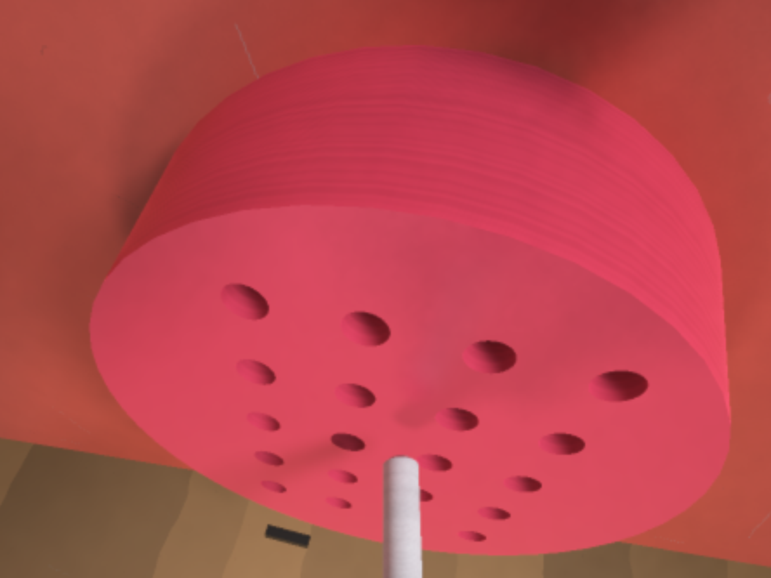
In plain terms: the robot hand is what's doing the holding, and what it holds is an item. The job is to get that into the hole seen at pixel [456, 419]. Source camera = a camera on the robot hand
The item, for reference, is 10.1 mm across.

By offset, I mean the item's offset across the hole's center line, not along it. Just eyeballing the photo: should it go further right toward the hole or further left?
It should go further right.
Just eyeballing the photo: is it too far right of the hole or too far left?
It's too far left.
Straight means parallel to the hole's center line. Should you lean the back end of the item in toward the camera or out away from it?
away
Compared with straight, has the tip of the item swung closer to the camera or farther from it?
farther
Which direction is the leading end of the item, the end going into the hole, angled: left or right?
left
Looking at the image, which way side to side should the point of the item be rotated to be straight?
Right
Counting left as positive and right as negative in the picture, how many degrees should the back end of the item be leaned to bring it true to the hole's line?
12°
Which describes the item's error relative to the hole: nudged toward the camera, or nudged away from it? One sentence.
It's nudged away from the camera.
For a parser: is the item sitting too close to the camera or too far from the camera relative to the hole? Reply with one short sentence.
It is too far from the camera.
